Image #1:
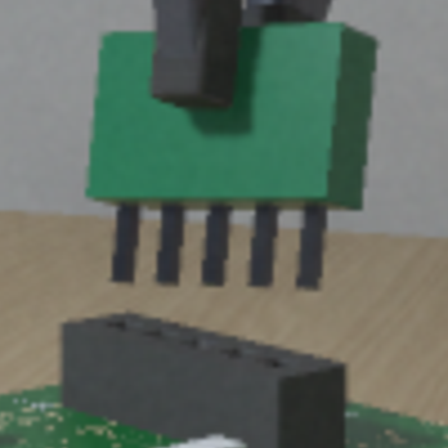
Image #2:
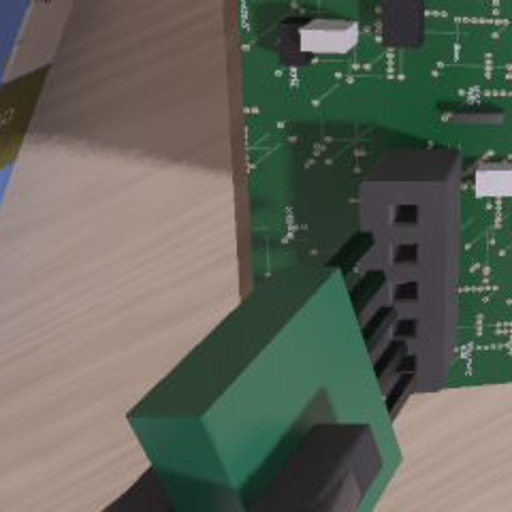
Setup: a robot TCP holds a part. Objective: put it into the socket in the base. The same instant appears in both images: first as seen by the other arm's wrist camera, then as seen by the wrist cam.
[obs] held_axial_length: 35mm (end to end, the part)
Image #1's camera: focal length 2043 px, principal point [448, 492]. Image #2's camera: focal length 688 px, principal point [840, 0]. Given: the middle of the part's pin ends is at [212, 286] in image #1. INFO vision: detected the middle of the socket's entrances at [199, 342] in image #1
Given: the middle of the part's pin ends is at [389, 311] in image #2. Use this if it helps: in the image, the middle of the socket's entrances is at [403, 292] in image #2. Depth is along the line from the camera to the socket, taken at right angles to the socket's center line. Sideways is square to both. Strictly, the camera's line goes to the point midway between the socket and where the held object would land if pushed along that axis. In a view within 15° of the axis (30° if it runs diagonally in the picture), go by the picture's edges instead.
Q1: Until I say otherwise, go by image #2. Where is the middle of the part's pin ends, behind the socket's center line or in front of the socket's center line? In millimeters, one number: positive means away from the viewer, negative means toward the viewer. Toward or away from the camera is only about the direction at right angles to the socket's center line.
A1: -2
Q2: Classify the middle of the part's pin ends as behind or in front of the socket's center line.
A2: In front
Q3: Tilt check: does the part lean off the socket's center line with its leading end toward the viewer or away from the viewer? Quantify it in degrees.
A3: 13 degrees toward
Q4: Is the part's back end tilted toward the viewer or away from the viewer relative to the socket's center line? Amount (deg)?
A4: 13 degrees away
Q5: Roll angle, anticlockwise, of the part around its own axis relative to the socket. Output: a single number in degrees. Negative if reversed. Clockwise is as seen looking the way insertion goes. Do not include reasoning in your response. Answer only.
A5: 9
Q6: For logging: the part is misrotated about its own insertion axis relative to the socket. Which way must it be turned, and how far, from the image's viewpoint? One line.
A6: clockwise 9 degrees
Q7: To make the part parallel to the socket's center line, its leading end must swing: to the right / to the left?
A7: Left
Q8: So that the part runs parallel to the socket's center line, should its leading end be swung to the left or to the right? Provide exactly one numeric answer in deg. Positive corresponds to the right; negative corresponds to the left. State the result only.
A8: -11
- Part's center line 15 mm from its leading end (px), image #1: [222, 178]
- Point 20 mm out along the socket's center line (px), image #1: [200, 201]
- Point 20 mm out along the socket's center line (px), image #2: [365, 374]
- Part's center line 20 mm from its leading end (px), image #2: [306, 419]
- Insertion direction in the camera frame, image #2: [-0.29, -0.26, 0.92]
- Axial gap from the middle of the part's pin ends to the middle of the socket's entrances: 8 mm
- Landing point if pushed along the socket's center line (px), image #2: [403, 280]
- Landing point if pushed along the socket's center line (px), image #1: [211, 346]
